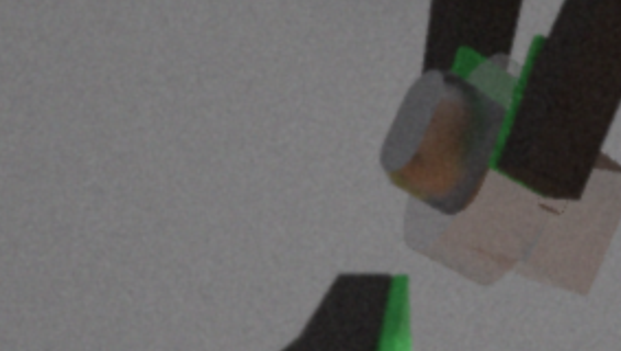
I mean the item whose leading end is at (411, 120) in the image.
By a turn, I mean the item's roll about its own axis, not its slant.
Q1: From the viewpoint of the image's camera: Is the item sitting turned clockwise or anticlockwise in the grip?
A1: Clockwise
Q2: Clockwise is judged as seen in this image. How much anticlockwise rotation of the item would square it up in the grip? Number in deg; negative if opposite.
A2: 5.3
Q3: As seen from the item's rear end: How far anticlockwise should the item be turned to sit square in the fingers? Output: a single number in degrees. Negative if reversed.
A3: -5.3
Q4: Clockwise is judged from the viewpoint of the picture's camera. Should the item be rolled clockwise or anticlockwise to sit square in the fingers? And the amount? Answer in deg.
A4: Anticlockwise, 5.3°
